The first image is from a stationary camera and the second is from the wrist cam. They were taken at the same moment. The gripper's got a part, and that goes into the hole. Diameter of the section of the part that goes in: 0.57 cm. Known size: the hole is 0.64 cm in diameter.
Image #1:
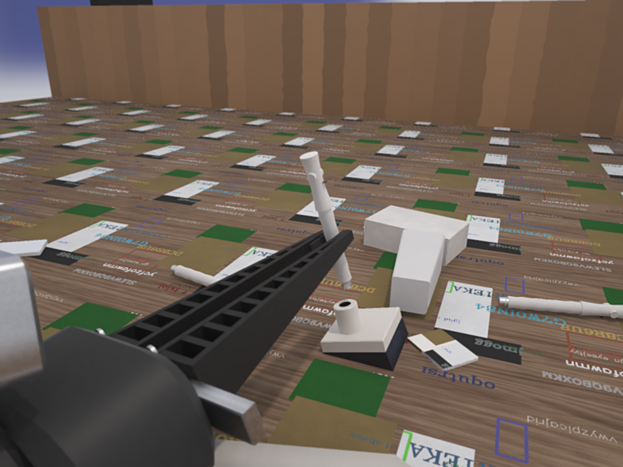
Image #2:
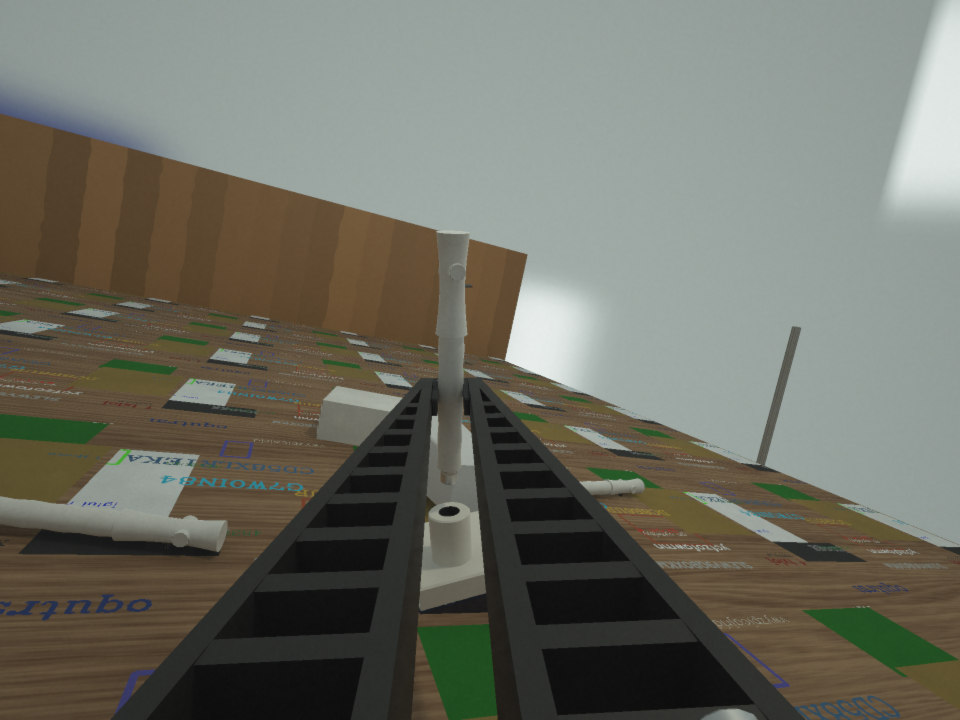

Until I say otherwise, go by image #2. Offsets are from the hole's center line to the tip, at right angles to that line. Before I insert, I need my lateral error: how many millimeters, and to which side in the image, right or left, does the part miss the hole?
0.6 mm, right
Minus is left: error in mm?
0.6 mm
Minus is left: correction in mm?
-0.6 mm
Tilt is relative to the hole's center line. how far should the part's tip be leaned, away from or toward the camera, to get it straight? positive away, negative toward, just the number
-9°
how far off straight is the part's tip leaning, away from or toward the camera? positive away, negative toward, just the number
+9°
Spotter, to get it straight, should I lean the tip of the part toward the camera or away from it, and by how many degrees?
Toward the camera, 9°
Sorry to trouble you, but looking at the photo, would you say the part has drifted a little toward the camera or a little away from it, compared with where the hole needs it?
away
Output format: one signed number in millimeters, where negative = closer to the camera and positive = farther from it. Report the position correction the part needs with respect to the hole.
-4.6
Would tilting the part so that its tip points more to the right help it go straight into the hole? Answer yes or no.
yes
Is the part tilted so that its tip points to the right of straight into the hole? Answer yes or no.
no
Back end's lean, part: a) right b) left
a
